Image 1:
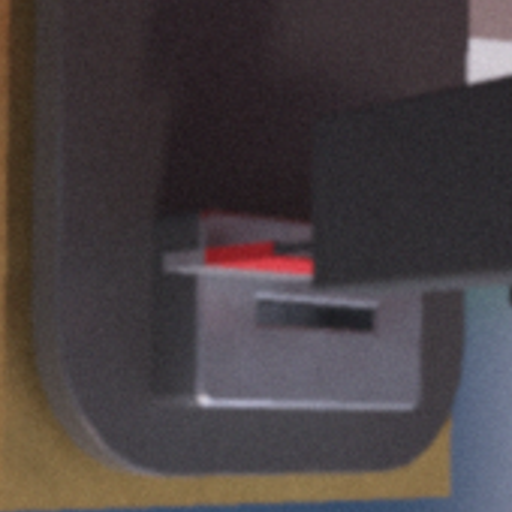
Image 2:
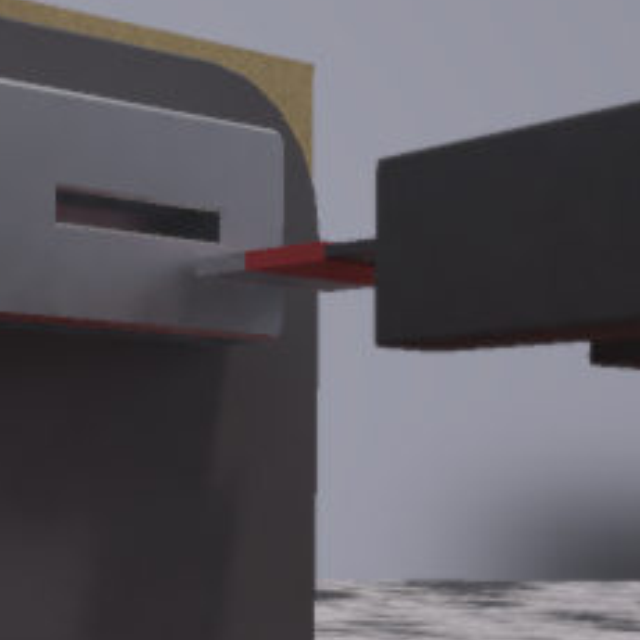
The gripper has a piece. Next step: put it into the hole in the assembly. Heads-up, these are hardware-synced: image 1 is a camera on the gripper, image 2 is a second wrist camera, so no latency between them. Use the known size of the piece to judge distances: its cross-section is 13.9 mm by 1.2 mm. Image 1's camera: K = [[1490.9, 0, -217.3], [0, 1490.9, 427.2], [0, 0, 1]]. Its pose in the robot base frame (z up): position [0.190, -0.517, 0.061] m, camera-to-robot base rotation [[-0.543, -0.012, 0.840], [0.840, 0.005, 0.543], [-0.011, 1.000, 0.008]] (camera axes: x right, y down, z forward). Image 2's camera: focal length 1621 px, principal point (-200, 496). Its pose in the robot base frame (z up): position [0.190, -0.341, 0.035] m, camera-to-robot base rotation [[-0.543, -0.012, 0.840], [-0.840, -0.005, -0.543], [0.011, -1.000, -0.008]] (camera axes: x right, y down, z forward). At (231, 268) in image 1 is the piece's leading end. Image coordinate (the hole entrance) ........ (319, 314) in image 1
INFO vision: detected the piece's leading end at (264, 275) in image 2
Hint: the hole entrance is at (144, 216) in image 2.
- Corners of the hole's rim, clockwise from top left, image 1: (258, 297), (377, 306), (377, 331), (257, 323)
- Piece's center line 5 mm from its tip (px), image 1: (284, 262)
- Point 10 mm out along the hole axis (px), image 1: (434, 308)
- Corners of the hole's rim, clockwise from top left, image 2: (59, 188), (223, 212), (223, 242), (59, 221)
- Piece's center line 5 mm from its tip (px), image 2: (326, 268)
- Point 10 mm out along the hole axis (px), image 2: (265, 194)
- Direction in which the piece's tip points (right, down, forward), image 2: [-0.58, -0.01, 0.82]
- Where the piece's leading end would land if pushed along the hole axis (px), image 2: (259, 276)
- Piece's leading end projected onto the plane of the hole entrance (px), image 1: (226, 268)
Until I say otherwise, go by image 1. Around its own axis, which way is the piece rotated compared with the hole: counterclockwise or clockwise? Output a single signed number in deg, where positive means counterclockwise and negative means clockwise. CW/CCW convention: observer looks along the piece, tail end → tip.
0
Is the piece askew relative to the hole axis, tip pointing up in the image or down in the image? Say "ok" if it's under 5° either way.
ok
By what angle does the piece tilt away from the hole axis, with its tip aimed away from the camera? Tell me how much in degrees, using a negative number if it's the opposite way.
2
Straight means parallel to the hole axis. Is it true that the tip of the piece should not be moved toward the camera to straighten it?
No
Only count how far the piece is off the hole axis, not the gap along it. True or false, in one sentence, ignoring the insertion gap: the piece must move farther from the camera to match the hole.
True, it must move farther from the camera.
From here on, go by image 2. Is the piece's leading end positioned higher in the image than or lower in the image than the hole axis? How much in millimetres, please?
Lower, 5.1 mm
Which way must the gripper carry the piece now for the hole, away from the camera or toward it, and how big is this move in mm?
Toward the camera, 10.2 mm.
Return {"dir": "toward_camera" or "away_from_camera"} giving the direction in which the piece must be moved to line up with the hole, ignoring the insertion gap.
{"dir": "toward_camera"}
